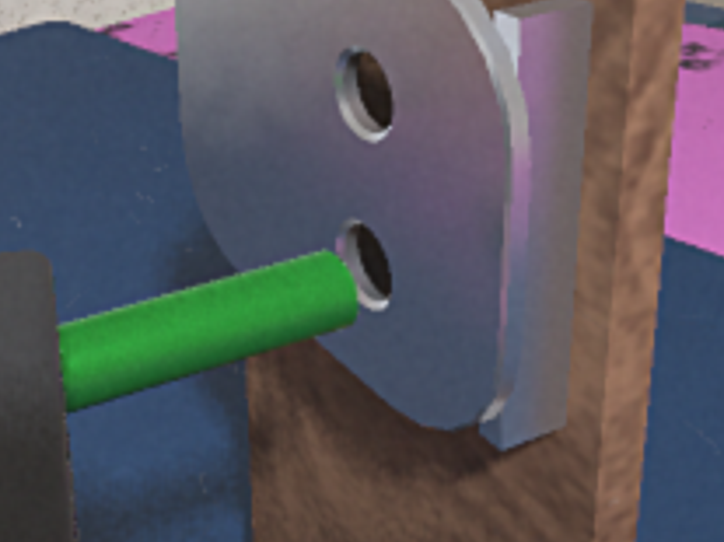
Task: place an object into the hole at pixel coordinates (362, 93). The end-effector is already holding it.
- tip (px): [339, 287]
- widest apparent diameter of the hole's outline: 84 px
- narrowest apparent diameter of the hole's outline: 47 px
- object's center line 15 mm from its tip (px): [198, 329]
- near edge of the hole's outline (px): [385, 84]
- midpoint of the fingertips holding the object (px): [27, 358]
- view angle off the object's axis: 61°
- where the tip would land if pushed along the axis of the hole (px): [430, 259]
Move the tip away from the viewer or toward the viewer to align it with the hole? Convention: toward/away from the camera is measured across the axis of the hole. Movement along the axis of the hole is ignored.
away
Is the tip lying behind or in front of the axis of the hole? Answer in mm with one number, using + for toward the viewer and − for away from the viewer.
2
